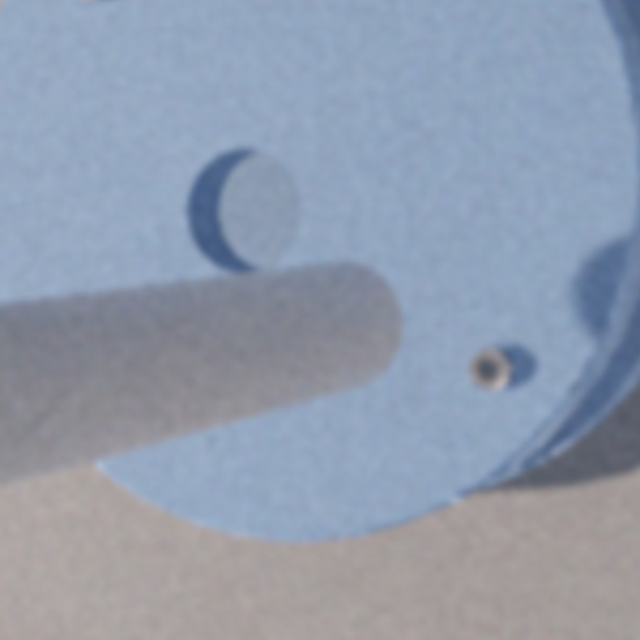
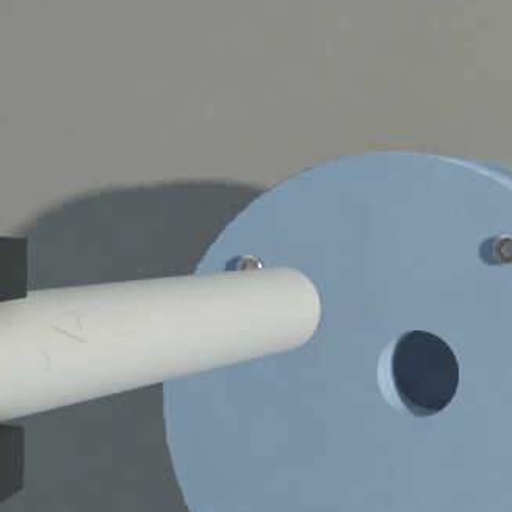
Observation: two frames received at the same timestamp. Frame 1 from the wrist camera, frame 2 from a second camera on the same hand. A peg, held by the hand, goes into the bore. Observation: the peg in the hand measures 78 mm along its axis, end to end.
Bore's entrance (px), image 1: (243, 211)
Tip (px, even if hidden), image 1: (347, 324)
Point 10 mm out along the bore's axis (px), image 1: (192, 213)
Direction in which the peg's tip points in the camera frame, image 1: [0.22, 0.02, 0.97]
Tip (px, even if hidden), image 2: (283, 308)
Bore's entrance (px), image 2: (417, 373)
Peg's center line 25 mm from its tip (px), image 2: (189, 324)
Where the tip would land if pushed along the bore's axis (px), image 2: (315, 302)
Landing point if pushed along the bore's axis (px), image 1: (393, 315)
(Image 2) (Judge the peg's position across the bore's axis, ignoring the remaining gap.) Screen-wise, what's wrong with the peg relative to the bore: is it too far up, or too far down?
It's too far up on the screen.
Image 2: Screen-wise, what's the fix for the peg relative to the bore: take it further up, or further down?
Take it further down on the screen.
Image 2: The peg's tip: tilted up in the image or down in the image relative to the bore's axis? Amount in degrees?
0.3° down
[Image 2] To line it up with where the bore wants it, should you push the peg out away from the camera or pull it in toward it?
Pull in
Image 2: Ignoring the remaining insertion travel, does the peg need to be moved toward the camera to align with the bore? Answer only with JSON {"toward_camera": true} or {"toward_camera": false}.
{"toward_camera": true}
